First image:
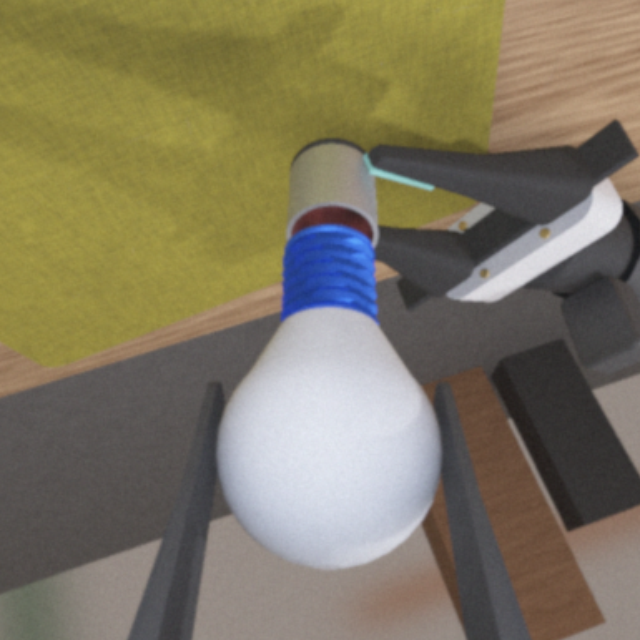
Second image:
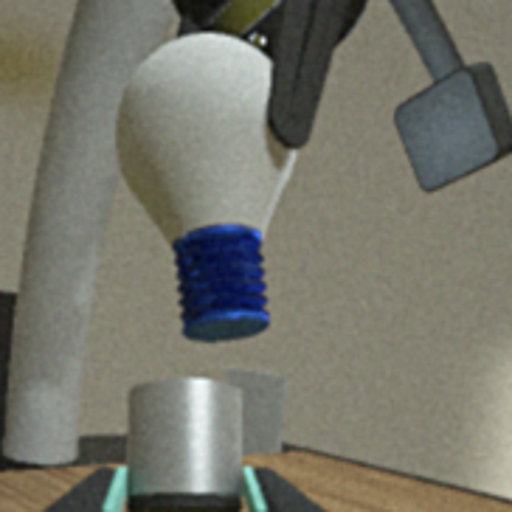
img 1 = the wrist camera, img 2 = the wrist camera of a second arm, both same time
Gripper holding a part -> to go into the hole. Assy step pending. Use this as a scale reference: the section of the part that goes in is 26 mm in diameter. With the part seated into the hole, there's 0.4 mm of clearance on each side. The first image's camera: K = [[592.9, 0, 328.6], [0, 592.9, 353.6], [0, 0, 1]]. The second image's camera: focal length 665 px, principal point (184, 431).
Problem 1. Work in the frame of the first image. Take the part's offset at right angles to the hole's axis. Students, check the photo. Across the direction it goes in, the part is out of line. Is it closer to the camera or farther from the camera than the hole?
Closer

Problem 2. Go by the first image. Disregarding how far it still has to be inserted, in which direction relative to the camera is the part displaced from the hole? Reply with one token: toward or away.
toward

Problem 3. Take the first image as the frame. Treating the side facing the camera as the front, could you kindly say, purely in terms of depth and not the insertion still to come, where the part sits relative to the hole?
In front of it

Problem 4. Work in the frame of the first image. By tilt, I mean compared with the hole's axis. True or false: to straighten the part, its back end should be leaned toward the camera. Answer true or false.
true

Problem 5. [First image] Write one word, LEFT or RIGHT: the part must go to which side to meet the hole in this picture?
RIGHT

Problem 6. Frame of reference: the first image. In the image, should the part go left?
No

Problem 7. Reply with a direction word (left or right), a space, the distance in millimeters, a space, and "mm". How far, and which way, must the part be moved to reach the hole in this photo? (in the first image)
right 1 mm
